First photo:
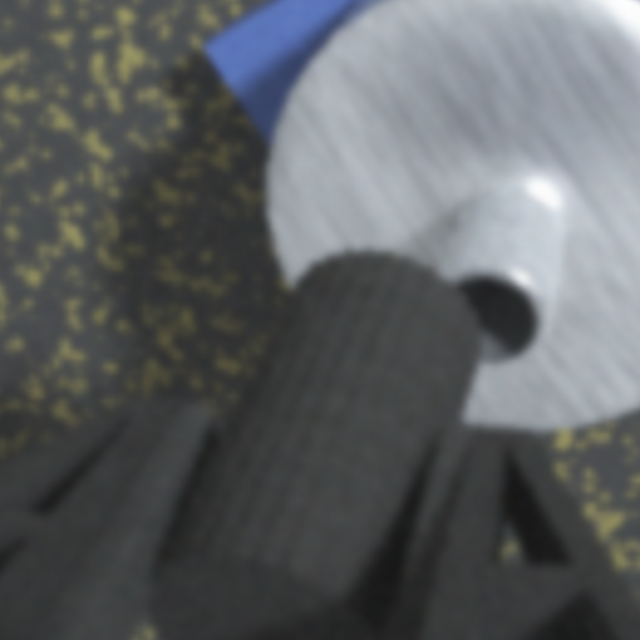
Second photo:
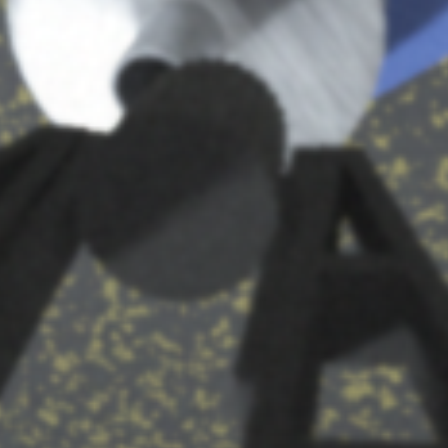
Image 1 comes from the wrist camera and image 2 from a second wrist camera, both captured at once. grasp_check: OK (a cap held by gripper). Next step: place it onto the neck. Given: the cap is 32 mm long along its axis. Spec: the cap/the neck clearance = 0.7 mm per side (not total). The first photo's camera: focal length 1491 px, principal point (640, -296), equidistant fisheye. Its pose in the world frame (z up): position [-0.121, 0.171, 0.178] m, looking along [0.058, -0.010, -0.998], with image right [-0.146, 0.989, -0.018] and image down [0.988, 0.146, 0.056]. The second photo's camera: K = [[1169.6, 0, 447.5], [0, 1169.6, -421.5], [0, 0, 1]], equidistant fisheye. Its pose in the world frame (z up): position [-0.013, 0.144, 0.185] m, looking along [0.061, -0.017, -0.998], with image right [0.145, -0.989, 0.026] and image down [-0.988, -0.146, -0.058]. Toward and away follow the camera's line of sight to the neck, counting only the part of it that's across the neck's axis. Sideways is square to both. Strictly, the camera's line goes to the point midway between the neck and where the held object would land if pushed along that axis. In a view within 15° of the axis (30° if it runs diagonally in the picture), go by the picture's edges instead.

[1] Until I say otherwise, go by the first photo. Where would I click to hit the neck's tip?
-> (488, 320)
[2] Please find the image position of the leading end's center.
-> (385, 327)
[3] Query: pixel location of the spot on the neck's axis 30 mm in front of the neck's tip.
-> (434, 528)
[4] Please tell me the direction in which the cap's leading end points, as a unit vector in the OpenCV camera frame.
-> [0.10, -0.27, 0.96]
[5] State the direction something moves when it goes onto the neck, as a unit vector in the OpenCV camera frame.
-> [0.02, -0.06, 1.00]
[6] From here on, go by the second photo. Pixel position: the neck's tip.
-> (151, 90)
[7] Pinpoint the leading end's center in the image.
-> (211, 130)
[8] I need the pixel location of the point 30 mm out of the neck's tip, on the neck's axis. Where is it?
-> (75, 217)
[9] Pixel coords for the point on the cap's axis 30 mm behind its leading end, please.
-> (177, 203)
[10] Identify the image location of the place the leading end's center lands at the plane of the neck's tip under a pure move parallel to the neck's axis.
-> (220, 110)
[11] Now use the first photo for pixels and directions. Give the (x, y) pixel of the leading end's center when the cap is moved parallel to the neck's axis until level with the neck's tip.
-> (397, 296)
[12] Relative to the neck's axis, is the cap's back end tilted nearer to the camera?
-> No
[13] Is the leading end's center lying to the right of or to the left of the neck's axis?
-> Left
